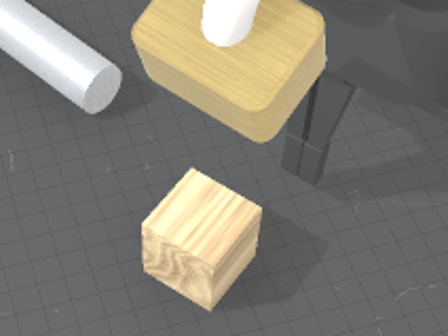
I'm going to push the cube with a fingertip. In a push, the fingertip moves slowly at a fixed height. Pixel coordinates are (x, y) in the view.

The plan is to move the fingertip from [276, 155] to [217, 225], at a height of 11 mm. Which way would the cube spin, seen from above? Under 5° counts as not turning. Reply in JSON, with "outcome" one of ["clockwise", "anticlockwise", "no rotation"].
{"outcome": "no rotation"}
